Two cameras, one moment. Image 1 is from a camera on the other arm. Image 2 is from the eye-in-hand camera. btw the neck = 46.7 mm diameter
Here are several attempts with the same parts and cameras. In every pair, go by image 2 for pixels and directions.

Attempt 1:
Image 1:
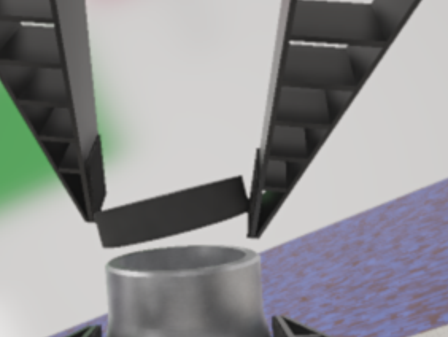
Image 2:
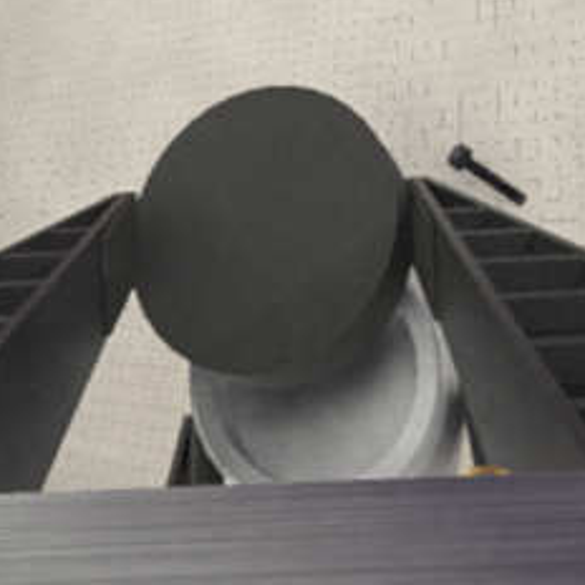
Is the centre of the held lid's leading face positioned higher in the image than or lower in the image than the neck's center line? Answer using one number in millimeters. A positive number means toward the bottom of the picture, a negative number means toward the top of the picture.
-21.2
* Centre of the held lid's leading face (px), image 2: (281, 237)
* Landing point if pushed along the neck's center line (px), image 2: (288, 247)
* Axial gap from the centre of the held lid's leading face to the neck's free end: 6.3 mm

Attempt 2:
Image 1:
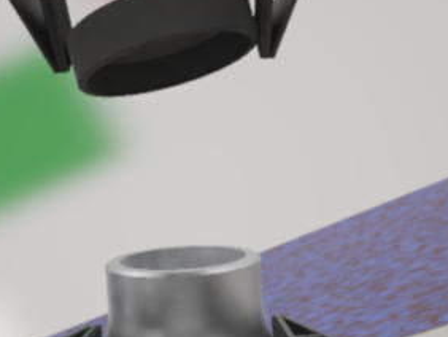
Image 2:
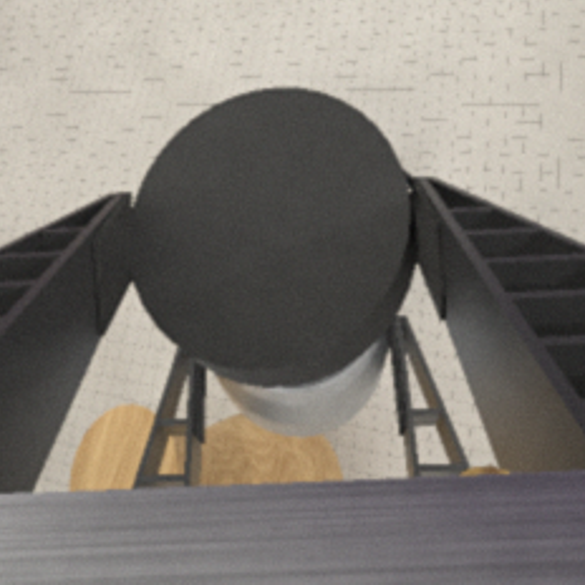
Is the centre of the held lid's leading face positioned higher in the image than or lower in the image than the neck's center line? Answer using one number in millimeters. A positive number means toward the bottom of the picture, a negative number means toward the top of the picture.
5.6
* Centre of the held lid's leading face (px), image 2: (280, 238)
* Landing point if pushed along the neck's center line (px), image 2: (292, 312)
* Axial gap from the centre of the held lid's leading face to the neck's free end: 55.3 mm

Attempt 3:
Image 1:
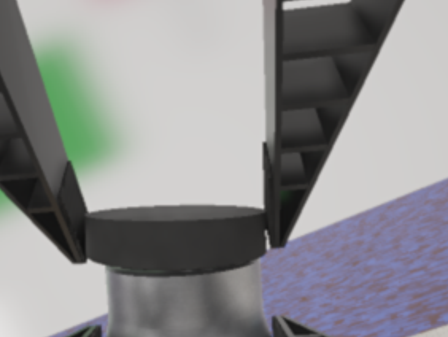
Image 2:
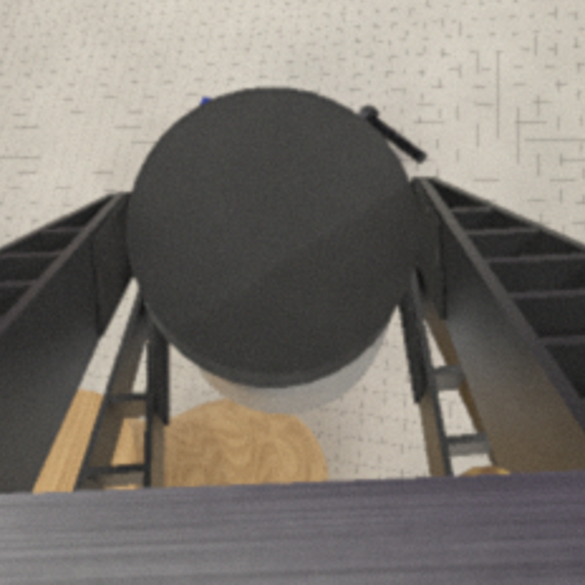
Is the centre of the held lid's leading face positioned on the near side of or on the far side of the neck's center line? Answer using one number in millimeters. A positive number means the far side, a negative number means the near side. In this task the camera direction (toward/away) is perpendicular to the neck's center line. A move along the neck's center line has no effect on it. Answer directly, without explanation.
-3.9
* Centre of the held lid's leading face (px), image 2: (271, 237)
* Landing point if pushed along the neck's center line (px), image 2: (272, 241)
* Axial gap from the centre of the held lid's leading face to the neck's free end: 2.1 mm
